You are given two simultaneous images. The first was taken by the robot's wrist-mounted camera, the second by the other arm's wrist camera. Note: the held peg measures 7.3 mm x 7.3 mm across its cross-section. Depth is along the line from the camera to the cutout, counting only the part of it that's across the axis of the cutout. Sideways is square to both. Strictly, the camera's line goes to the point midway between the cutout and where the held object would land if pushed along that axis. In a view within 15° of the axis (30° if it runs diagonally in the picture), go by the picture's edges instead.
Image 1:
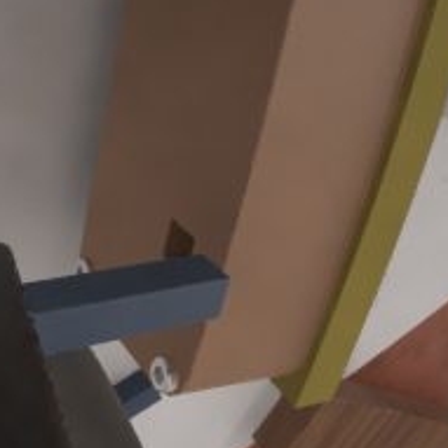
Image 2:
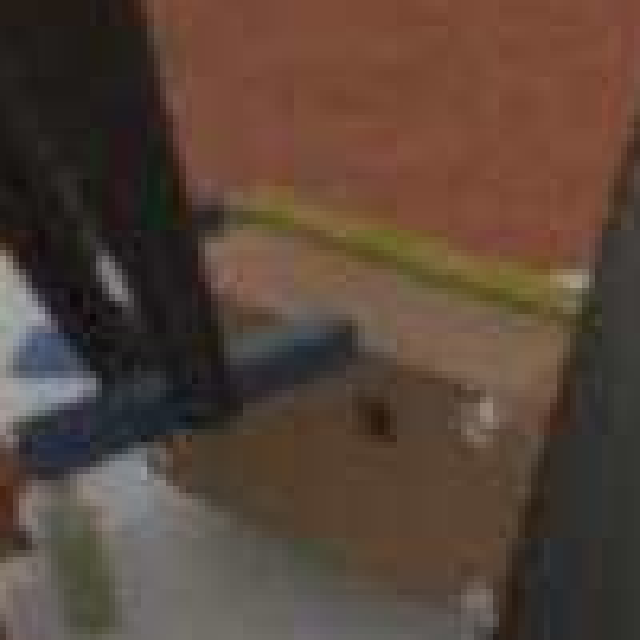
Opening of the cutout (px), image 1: (178, 247)
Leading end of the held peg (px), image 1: (209, 285)
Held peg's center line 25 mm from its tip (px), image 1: (65, 313)
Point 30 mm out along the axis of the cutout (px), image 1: (11, 262)
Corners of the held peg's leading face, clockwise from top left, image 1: (200, 252), (230, 278), (218, 319), (189, 293)
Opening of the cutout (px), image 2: (374, 417)
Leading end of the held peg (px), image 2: (340, 335)
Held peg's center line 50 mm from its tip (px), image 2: (102, 426)
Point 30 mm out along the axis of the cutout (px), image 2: (246, 491)
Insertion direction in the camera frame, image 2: [0.50, -0.26, 0.83]
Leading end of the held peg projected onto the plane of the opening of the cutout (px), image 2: (359, 325)
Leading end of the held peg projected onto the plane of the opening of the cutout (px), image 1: (233, 283)
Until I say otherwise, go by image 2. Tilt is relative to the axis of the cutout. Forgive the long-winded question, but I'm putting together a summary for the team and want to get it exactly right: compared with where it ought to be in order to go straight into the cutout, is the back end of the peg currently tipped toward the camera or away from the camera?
Toward
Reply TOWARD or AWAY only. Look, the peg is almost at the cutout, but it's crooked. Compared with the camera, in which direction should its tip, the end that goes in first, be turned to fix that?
TOWARD
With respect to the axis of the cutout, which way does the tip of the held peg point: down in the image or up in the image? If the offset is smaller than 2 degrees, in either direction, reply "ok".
Down
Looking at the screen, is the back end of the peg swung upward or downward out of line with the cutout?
upward
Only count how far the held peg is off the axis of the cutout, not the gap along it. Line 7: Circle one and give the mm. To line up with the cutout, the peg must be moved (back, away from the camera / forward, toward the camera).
Back, away from the camera, 7 mm
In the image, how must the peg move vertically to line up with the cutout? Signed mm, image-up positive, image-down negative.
-14 mm
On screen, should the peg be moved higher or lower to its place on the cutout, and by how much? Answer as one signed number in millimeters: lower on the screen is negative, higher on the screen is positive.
-14 mm
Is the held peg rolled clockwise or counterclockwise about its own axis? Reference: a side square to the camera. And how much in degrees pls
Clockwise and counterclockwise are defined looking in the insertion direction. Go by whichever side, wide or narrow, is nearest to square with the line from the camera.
Unclear from this view: somewhere between 45 degrees clockwise and 5 degrees counterclockwise. I'd look again from closer, or from another side.
